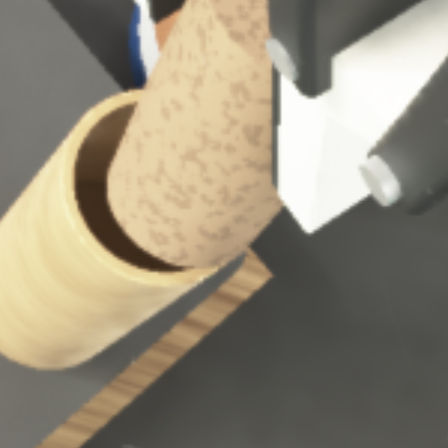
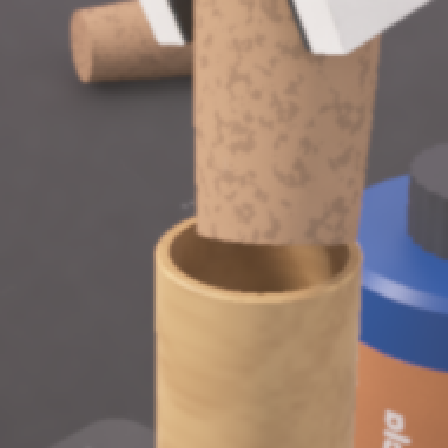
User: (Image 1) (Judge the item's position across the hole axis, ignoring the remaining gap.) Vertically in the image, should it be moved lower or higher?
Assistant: Higher

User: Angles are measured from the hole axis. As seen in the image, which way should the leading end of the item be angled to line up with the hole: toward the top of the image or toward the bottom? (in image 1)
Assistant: top

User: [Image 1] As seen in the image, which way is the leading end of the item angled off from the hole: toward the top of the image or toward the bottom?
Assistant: bottom

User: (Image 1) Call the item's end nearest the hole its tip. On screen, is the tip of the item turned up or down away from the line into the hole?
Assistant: down

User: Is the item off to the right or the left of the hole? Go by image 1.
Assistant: It's off to the right.

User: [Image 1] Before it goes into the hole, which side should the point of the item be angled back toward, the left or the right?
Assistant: It should be angled back toward the right.

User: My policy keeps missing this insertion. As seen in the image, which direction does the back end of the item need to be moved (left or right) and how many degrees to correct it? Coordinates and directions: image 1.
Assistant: Left, 4 degrees

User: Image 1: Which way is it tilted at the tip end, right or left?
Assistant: left
